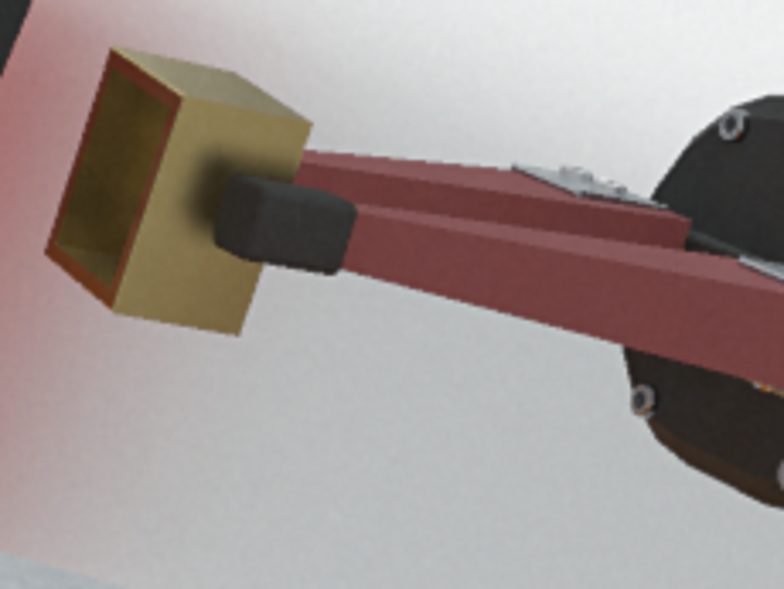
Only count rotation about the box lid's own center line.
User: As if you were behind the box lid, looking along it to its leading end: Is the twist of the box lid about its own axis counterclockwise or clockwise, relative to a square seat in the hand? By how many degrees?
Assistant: counterclockwise, 5°
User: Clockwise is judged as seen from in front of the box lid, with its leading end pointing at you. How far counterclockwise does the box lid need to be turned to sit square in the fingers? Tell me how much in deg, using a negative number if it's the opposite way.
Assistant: 5
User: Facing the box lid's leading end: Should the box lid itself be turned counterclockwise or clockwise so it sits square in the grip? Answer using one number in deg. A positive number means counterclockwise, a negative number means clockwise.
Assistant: 5
